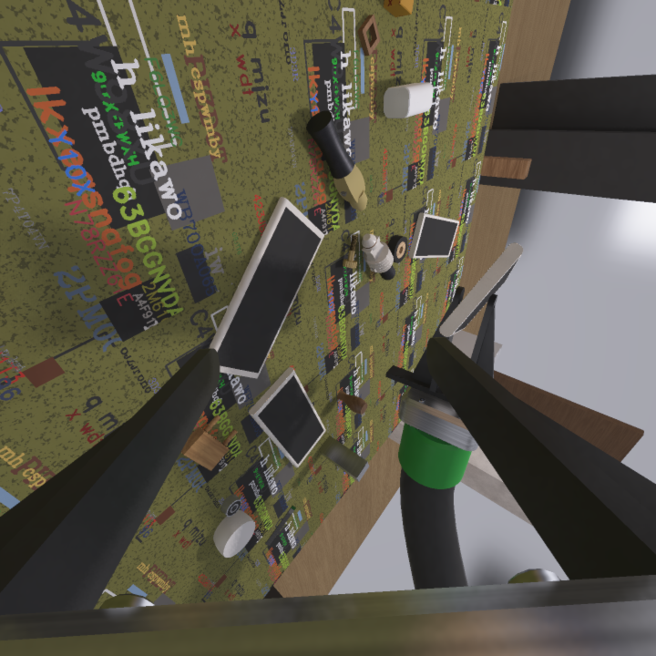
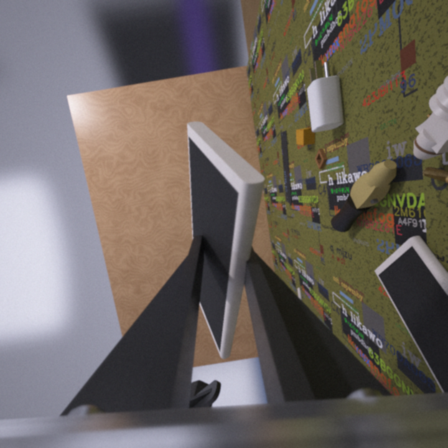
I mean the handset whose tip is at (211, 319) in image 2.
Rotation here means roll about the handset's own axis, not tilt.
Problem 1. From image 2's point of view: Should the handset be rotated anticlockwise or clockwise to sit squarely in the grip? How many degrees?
22 deg clockwise
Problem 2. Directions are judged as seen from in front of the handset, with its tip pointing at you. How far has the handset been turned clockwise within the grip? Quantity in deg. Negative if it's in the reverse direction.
22
